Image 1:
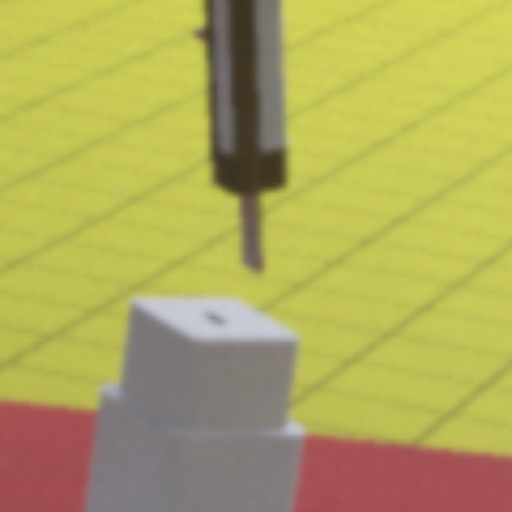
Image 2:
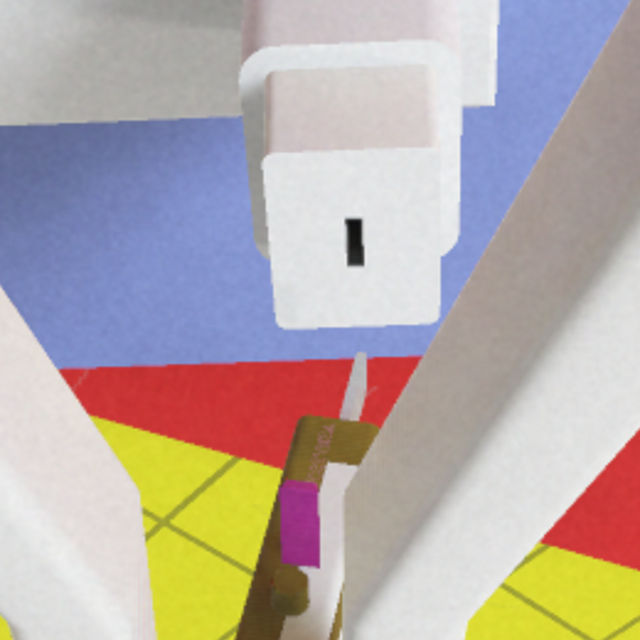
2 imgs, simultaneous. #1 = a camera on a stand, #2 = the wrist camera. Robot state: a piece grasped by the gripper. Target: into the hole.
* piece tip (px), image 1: (253, 269)
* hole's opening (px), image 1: (214, 318)
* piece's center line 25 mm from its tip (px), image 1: (244, 43)
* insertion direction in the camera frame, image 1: [-0.09, 0.93, 0.36]
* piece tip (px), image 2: (361, 371)
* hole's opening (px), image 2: (354, 242)
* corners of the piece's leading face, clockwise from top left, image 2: (357, 350), (367, 352), (366, 392), (356, 390)
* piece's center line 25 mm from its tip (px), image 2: (299, 607)
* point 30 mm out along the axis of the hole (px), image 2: (359, 524)
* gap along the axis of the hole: 7 mm
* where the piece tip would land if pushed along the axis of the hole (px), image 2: (360, 309)
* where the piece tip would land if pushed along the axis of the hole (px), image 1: (243, 334)
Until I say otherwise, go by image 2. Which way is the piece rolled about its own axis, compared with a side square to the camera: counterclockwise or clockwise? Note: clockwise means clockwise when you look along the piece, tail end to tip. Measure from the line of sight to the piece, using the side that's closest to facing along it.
counterclockwise
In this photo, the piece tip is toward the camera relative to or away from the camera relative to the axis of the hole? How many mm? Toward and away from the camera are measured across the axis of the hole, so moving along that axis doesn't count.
away, 7 mm
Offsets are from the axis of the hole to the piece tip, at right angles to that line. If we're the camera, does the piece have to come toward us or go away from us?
toward us
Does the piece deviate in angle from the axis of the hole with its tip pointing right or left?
right
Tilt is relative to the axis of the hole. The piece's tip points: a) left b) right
b
